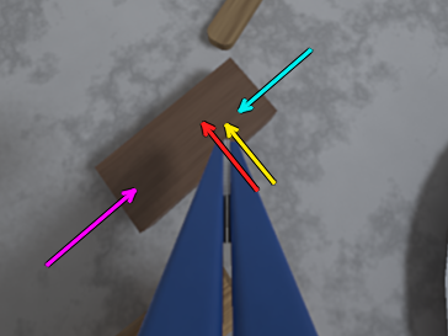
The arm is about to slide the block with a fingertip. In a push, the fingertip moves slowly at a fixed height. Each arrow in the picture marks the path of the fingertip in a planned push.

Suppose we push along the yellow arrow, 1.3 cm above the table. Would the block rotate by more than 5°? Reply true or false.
true
